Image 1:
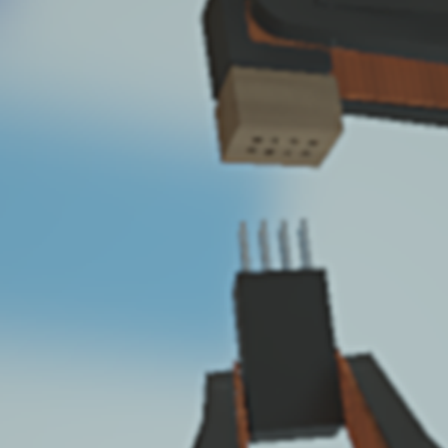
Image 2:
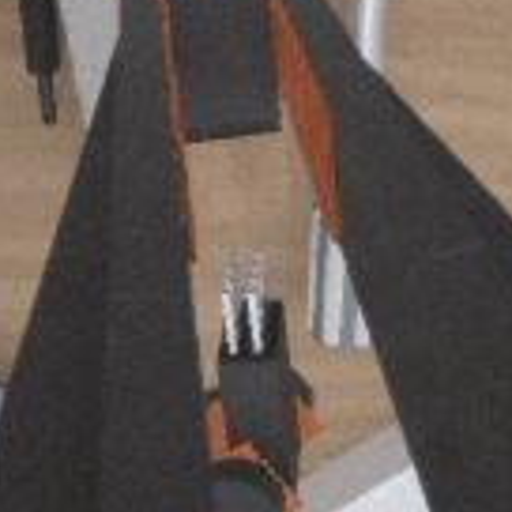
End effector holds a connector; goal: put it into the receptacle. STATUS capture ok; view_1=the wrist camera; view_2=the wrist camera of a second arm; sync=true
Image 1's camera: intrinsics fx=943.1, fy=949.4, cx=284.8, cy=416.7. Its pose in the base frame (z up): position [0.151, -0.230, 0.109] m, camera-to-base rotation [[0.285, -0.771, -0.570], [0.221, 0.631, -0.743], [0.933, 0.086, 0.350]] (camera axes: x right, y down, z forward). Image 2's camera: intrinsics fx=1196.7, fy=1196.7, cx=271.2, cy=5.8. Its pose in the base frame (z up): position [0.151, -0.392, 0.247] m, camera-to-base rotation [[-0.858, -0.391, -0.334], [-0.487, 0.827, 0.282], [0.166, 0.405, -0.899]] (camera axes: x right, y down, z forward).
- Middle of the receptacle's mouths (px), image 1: (282, 147)
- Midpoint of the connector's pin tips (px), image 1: (271, 225)
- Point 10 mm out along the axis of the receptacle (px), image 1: (293, 217)
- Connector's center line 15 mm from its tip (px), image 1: (285, 339)
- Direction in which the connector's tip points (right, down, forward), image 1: [-0.11, -0.96, 0.24]
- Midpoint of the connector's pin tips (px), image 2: (242, 270)
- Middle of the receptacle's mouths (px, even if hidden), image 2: (235, 184)
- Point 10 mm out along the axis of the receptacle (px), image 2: (244, 274)
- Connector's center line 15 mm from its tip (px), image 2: (258, 391)
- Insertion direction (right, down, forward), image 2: [-0.09, -0.95, -0.30]
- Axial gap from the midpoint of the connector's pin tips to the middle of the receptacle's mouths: 0.011 m
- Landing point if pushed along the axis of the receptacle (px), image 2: (231, 171)
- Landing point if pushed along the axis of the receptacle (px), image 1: (259, 145)

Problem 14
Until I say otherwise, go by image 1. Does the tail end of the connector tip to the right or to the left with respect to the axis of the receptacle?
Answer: Left

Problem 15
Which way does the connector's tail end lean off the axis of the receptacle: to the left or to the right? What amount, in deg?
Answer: 2° left

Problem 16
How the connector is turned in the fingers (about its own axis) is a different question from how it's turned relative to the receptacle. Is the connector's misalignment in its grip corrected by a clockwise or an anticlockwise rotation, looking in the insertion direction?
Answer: Anticlockwise

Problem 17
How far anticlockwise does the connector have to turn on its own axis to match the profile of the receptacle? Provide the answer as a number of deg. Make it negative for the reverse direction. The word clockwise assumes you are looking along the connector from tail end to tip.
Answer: -12

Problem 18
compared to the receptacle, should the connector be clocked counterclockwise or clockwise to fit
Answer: clockwise

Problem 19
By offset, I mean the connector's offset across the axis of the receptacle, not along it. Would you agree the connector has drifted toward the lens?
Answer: Yes

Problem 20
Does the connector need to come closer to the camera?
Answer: No.
